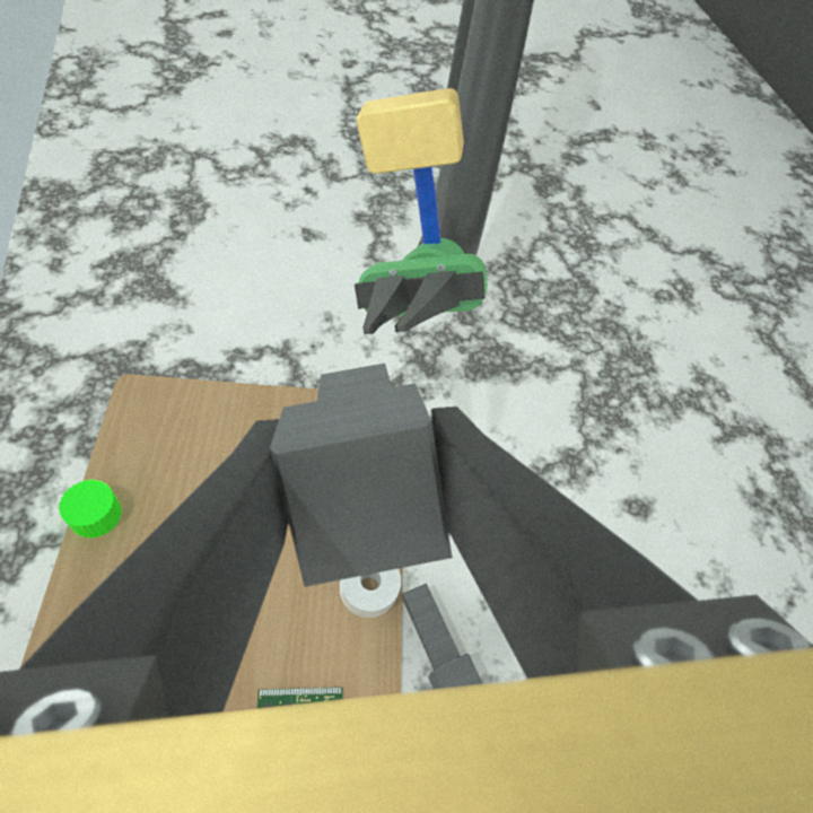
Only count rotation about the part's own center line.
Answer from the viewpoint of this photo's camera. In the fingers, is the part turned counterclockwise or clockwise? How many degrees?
7° counterclockwise
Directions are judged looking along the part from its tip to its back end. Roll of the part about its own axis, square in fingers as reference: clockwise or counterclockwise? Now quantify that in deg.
7° clockwise
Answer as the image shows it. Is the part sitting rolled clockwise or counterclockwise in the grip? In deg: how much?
7° counterclockwise
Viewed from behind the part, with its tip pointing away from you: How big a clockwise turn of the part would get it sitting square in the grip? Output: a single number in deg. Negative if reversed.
7
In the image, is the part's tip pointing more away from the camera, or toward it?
away
